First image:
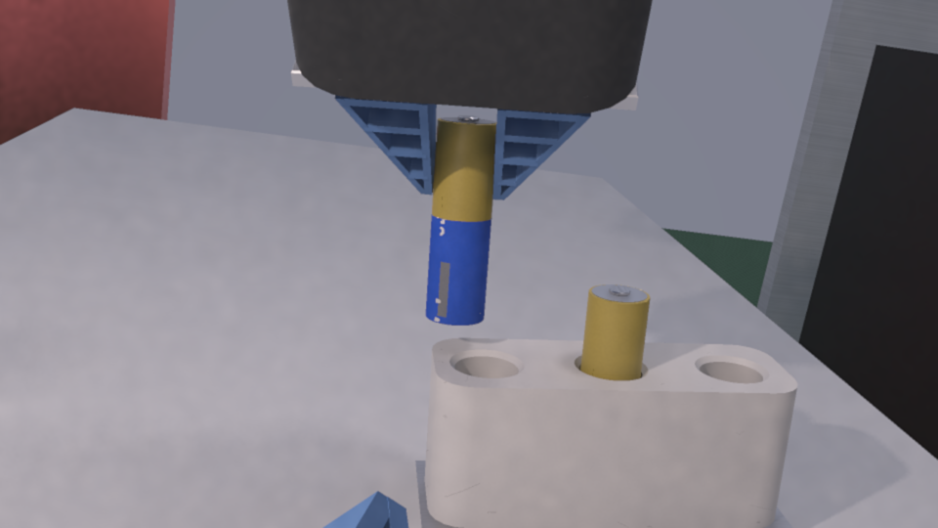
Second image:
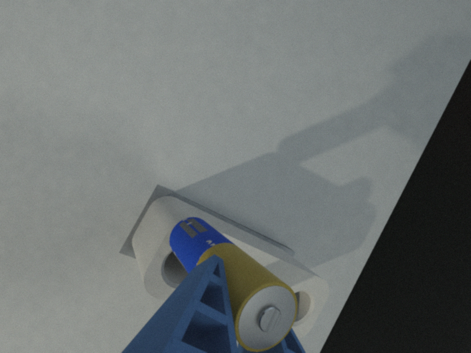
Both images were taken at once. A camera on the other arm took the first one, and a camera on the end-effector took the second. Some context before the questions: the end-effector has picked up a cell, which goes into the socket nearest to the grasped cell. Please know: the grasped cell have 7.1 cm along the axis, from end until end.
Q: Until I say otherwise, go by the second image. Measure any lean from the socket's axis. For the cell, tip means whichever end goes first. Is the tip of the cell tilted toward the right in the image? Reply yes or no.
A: no
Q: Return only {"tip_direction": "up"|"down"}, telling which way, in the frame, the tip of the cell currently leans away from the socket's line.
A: {"tip_direction": "down"}
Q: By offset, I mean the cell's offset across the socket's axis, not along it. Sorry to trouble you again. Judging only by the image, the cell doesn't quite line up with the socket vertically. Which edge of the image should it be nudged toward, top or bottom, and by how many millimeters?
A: Bottom, 20.0 mm
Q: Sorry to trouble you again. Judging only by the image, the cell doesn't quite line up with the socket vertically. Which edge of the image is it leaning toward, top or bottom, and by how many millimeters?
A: Top, 20.0 mm
